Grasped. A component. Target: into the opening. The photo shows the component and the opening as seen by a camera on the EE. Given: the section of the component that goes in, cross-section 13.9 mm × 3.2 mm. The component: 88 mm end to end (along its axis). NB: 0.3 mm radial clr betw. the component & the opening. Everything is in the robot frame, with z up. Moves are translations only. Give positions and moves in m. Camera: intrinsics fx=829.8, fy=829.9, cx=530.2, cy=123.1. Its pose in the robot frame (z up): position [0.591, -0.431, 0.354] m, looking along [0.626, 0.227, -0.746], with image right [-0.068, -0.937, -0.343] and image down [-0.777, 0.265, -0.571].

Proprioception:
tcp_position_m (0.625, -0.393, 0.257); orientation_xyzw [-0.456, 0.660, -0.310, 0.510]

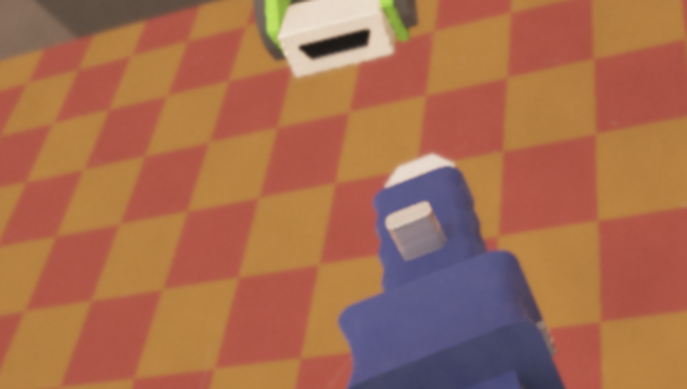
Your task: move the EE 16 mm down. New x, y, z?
(0.625, -0.393, 0.241)
